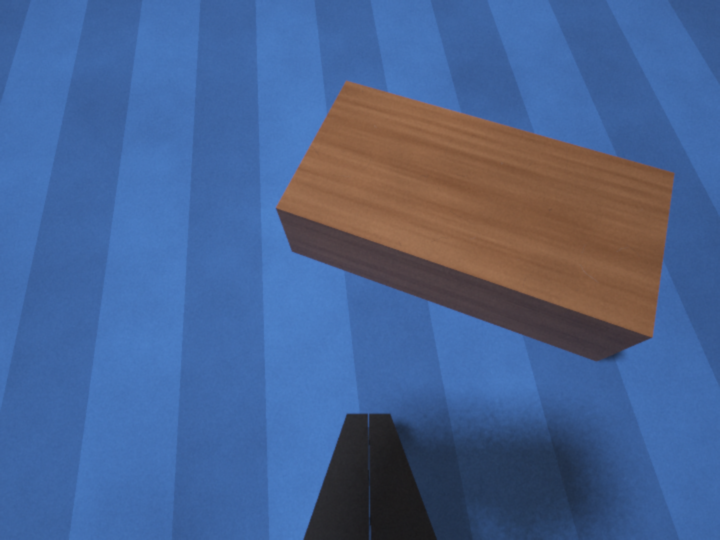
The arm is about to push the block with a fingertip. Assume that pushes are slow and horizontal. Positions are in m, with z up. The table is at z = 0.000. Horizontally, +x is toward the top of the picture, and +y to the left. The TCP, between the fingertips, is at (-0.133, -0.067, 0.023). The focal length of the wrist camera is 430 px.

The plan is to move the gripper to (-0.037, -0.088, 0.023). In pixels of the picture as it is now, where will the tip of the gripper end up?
(428, 132)

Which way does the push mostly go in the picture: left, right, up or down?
up

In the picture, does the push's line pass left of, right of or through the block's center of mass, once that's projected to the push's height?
Left of it

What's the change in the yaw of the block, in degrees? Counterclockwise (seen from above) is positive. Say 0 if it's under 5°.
-44

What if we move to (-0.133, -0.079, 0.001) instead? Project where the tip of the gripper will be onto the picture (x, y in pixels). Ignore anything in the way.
(409, 436)

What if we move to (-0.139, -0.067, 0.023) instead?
(368, 457)

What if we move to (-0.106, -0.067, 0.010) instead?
(368, 340)
